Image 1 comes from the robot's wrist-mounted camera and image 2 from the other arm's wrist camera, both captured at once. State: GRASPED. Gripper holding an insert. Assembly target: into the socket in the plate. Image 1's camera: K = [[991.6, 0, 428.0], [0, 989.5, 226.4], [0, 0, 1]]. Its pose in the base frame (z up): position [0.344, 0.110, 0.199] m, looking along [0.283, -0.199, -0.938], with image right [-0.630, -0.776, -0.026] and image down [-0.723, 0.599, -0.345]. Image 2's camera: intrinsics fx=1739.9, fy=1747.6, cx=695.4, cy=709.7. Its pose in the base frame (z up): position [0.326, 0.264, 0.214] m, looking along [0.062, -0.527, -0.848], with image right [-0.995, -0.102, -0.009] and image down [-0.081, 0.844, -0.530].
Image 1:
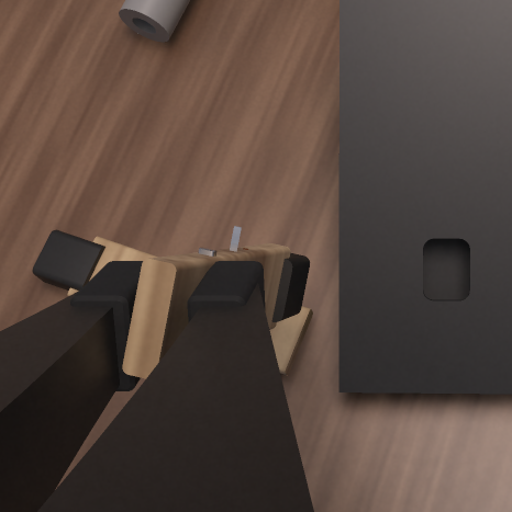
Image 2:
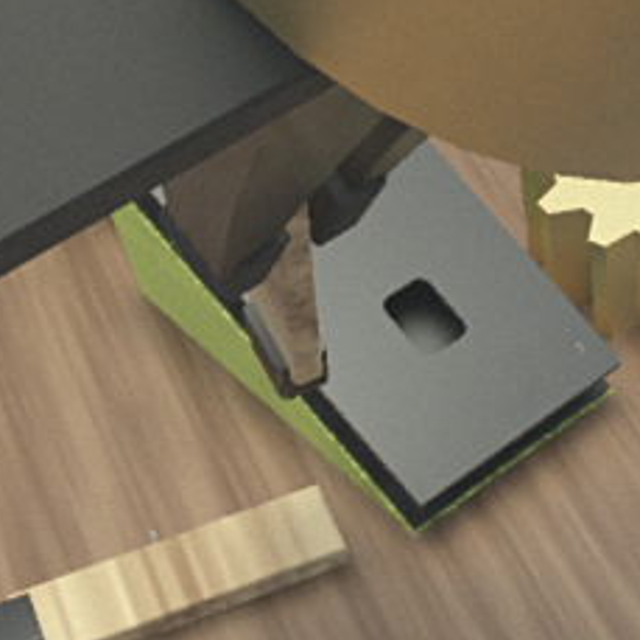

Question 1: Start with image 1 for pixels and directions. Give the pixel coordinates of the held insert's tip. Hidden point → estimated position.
(285, 282)
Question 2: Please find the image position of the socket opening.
(446, 269)
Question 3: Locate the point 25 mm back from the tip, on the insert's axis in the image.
(238, 294)
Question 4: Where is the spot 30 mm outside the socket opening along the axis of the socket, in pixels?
(444, 281)
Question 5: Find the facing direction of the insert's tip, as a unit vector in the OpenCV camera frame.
[0.14, -0.02, 0.99]
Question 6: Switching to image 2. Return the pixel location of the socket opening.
(424, 316)
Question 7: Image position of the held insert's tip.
(290, 362)
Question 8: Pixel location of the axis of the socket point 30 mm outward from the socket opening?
(446, 211)
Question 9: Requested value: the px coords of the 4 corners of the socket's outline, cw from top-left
(377, 303), (422, 273), (471, 330), (427, 360)
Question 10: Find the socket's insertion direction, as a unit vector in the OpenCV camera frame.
[-0.24, 0.28, 0.93]
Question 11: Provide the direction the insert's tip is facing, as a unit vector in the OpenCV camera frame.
[-0.17, 0.21, 0.96]
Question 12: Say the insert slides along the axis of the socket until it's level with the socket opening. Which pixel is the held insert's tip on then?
(286, 418)
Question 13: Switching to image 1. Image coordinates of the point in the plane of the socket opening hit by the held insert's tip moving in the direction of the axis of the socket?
(302, 275)
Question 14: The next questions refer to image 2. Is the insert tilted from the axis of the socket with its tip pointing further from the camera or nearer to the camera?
further
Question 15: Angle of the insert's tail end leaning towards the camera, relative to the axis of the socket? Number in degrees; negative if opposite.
4.6
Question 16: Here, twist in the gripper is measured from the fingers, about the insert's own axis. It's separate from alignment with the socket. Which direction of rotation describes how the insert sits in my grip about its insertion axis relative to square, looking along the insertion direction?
Clockwise
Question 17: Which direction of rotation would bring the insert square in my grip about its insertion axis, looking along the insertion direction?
Counterclockwise
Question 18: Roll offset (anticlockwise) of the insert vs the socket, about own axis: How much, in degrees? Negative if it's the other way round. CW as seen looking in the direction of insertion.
-11.4
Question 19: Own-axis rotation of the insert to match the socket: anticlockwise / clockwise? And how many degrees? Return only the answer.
11.4 deg anticlockwise
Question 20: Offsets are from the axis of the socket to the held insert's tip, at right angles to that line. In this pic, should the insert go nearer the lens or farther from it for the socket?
Farther
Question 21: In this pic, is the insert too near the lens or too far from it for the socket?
Too near
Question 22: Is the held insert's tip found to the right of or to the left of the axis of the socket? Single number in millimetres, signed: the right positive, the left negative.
-18
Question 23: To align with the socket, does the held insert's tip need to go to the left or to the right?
right
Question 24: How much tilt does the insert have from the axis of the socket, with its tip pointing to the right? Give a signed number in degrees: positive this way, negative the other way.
4.2
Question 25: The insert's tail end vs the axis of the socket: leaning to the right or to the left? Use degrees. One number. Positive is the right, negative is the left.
-4.2
